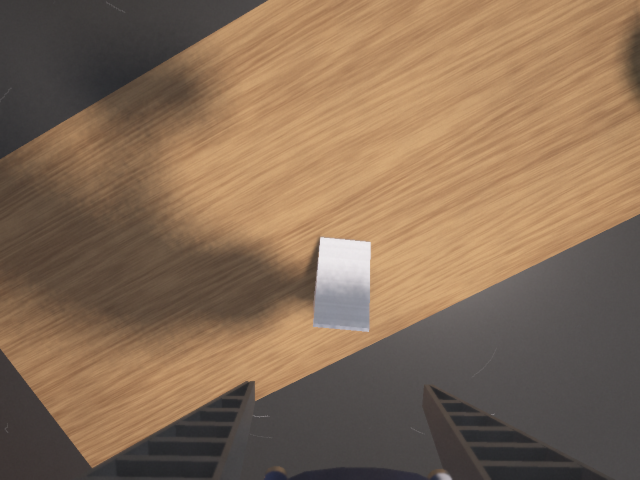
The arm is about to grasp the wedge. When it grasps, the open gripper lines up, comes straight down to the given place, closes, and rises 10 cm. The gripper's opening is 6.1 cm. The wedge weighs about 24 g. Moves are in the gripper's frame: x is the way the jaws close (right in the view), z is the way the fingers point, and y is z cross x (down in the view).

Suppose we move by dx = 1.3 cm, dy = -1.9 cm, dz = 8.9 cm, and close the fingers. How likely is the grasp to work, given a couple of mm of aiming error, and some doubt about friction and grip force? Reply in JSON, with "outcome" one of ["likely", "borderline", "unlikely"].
{"outcome": "borderline"}
